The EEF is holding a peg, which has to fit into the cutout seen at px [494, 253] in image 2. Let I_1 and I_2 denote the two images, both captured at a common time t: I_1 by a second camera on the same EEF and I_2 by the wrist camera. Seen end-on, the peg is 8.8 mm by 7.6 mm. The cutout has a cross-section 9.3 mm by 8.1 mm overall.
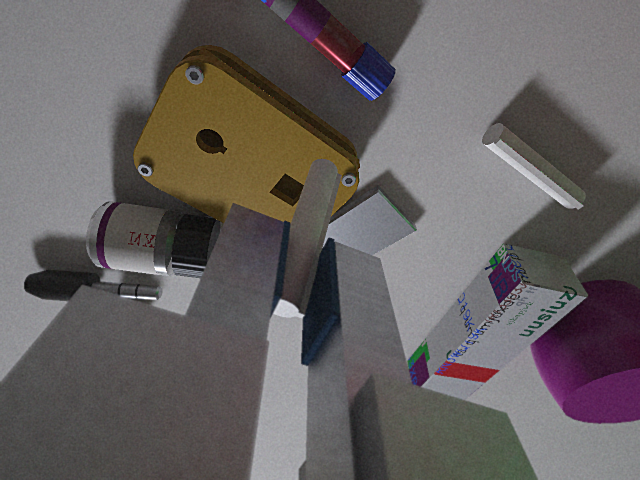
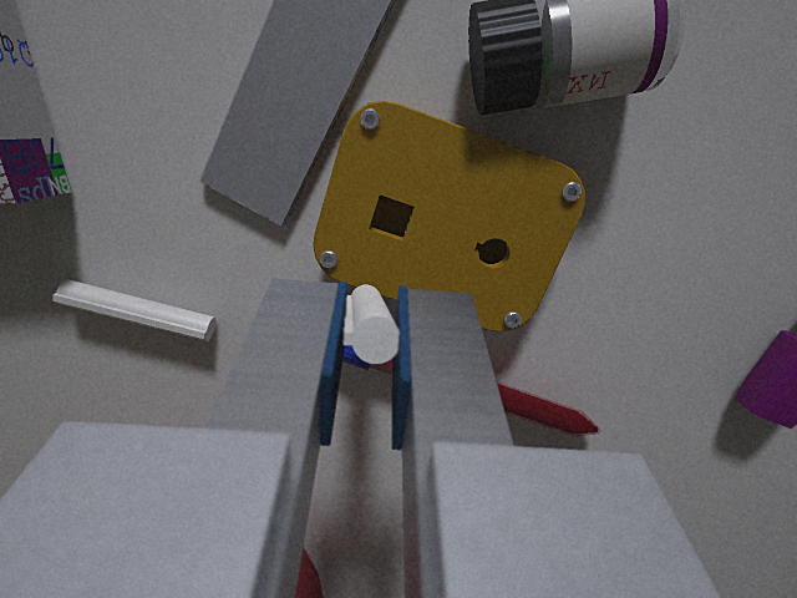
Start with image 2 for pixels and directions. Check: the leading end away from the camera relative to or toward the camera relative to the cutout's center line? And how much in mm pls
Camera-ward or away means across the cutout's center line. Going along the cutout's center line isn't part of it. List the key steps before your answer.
Image 2: leading end at (365, 300), cutout at (494, 253)
Image 1: leading end at (324, 169), cutout at (209, 141)
Let g be the gap along the axis, d the offset away from image 2's camera, and s the offset to the right in image 2
s ≈ -33.9 mm
In image 2 it looks -7.5 mm out along the axis: 0.31 g + 0.86 d + 0.42 s = -7.5
In image 1 it looks -7.9 mm out along the axis: 0.54 g - 0.77 d + 0.33 s = -7.9
Solving: g = 11.4 mm, d = 3.7 mm
Answer: 3.7 mm away

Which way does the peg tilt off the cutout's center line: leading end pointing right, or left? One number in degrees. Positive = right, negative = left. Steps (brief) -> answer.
Leading end at (365, 300)
30 mm back along its center line: (372, 323)
If it were straight, that would be at (351, 356)
The difference has a component of 25.5 px right
At about 5.33 px/mm, that's 25.5 / 5.33 = 4.8 mm
Its rear end leans asin(4.8 / 30) = 9° that way, so its leading end points left
Answer: -9

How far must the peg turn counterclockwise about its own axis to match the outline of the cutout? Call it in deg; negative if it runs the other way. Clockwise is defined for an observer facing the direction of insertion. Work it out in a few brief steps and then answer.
Across its leading end, its midline runs from (347, 298) to (383, 301)
Matched to the cutout, that would run from (348, 294) to (382, 305)
So it's rolled about 14° counterclockwise
Answer: -14

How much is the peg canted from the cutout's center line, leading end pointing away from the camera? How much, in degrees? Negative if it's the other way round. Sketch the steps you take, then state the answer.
Leading end at (365, 300)
30 mm back along its center line: (372, 323)
If it were straight, that would be at (351, 356)
The difference has a component of 27.4 px toward the camera
At about 4.94 px/mm, that's 27.4 / 4.94 = 5.5 mm
Its rear end leans asin(5.5 / 30) = 11° that way, so its leading end points away from the camera
Answer: 11
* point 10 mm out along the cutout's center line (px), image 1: (201, 159)
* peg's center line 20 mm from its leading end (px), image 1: (307, 223)
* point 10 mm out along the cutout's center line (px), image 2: (501, 264)
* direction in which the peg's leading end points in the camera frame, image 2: [-0.11, -0.14, 0.98]
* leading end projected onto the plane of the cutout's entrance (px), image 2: (369, 285)
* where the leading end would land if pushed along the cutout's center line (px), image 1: (324, 148)
